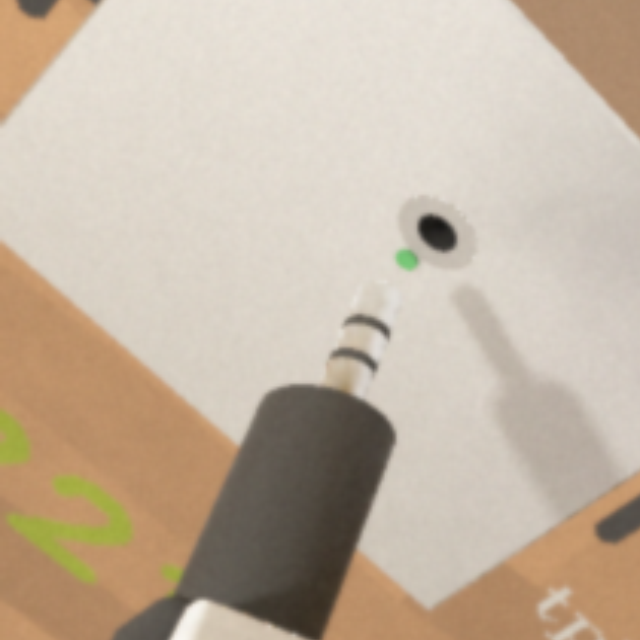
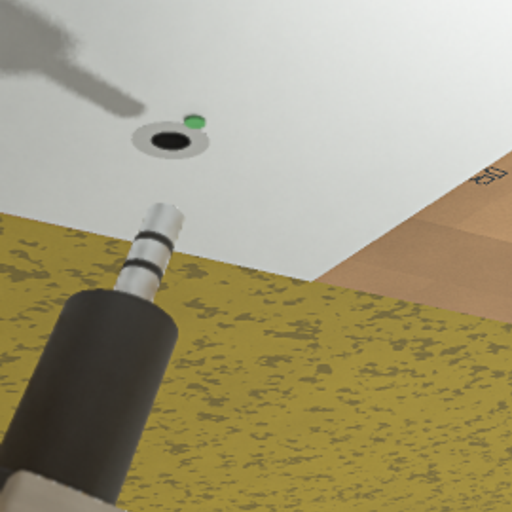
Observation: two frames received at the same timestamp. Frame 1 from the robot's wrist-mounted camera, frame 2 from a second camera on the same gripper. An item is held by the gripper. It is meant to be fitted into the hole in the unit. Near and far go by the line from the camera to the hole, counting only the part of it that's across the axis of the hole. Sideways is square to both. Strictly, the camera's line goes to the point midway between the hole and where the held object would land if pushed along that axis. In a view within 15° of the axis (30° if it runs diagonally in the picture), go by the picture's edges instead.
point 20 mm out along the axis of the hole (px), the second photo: (172, 319)
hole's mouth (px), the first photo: (437, 233)

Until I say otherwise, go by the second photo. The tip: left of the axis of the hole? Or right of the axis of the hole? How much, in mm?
0.4 mm left
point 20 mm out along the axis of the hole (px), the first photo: (294, 354)
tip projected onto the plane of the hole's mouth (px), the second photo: (167, 136)
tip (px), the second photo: (167, 211)

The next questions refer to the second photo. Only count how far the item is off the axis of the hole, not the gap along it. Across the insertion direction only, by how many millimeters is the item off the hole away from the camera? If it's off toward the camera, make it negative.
-0.8 mm

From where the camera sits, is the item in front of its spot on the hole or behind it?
in front

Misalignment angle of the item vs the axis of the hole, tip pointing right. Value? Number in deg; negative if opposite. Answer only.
16

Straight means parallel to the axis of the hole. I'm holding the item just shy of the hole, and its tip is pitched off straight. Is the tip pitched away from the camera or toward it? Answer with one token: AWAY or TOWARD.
AWAY
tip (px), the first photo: (383, 290)
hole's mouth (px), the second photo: (171, 140)
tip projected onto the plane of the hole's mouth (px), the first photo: (440, 242)
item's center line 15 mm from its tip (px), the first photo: (324, 434)
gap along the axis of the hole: 8.6 mm
